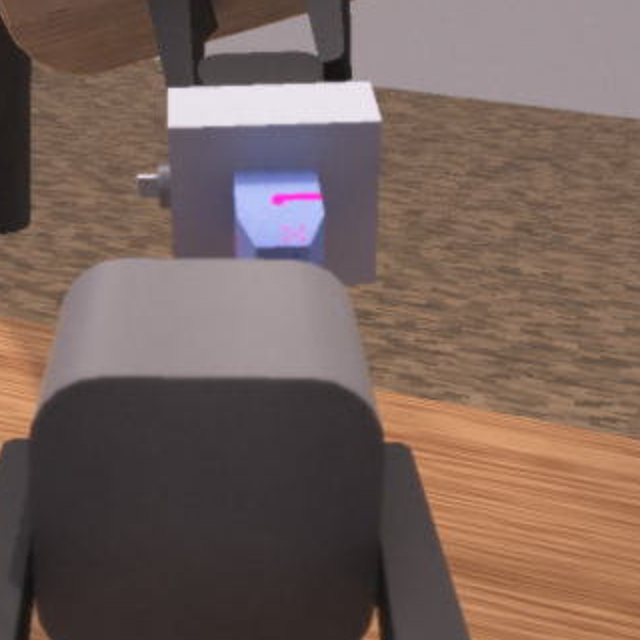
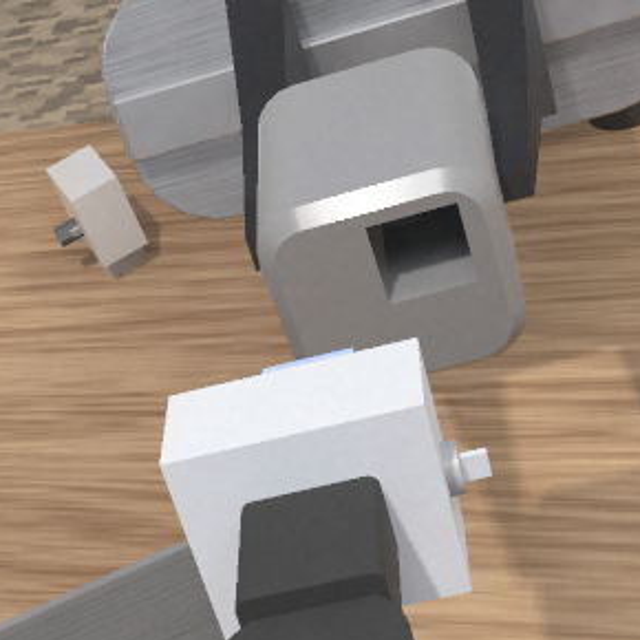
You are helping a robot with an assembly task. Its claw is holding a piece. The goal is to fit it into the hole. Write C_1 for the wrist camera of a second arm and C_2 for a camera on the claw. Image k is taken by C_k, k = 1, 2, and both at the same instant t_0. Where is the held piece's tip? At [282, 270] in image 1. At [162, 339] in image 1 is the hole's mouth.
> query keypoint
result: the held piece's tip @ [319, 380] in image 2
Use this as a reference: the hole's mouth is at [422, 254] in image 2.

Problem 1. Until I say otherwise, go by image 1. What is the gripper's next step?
Tilt the piece's tail end 8° away from the viewer, pivoting on its tip. Turn it 2° anticlockwise, as seen from its tail end. Shift the piece 14 mm to the left. Then push it straight in.
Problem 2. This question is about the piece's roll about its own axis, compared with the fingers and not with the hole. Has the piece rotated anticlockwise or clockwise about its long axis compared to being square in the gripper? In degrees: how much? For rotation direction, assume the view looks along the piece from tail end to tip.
15° anticlockwise
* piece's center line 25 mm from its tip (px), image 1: [271, 184]
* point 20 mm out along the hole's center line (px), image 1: [168, 277]
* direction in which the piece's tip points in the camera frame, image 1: [0.01, 0.54, -0.84]
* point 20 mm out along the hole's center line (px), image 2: [434, 349]
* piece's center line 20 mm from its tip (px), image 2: [320, 470]
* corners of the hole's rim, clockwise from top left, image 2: [365, 227], [457, 202], [478, 280], [389, 304]
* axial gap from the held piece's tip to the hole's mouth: 21 mm
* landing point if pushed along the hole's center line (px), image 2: [315, 278]
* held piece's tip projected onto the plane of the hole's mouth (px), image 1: [290, 335]
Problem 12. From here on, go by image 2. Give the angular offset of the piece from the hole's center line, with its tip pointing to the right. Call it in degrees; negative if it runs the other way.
0
